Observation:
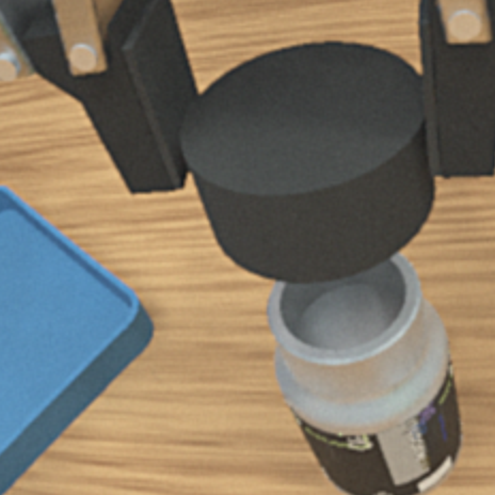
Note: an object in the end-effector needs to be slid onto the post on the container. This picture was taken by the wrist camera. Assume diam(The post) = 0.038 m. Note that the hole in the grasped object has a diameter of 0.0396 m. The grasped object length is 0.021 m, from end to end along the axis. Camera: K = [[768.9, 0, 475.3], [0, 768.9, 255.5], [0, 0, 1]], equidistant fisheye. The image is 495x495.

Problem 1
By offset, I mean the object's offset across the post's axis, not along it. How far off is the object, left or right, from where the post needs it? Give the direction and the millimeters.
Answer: 2.0 mm right
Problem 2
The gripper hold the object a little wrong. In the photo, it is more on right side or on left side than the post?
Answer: Right side
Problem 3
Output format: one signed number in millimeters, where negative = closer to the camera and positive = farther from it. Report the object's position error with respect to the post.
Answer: -7.9
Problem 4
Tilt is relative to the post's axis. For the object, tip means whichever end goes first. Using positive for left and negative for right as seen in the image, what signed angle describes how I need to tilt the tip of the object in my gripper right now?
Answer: -2.2°
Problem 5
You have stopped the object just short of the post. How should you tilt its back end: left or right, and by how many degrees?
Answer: Left, 2.2°
